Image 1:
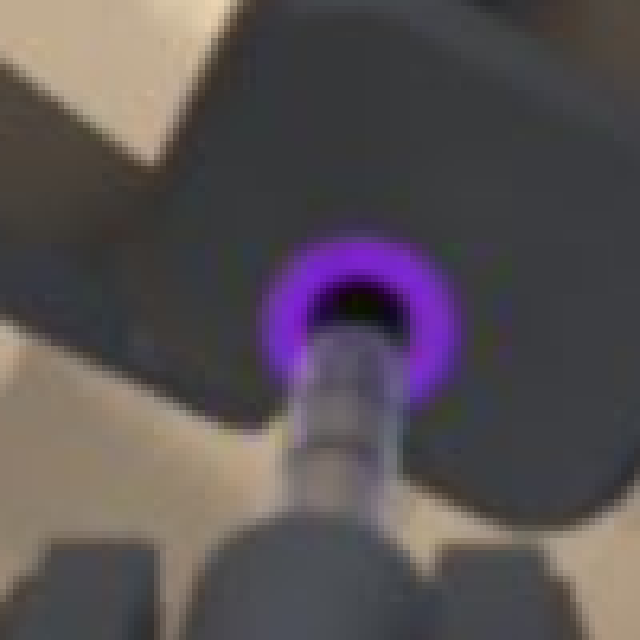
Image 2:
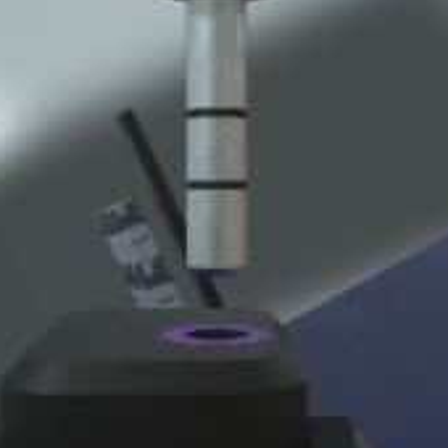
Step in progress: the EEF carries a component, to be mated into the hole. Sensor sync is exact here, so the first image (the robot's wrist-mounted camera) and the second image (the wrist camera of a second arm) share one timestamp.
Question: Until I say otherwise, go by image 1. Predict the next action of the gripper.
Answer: It's lined up and straight, so slide it straight in.
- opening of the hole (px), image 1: (358, 326)
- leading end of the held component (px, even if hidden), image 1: (352, 367)
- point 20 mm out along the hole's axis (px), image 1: (336, 469)
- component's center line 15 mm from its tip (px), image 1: (334, 481)
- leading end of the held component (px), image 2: (216, 274)
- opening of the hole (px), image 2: (217, 334)
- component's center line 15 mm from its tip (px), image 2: (216, 133)
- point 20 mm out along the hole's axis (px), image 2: (216, 147)
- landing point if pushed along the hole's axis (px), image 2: (217, 334)
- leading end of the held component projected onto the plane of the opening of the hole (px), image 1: (358, 326)
